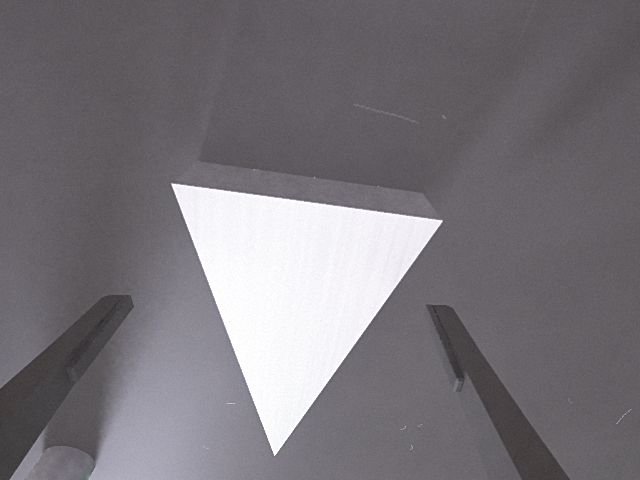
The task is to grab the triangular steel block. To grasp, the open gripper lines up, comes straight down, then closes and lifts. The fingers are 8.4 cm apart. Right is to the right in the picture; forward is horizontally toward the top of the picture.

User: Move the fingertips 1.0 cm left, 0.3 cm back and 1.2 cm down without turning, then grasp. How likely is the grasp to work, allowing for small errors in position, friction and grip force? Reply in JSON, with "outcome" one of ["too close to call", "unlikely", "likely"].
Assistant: {"outcome": "likely"}
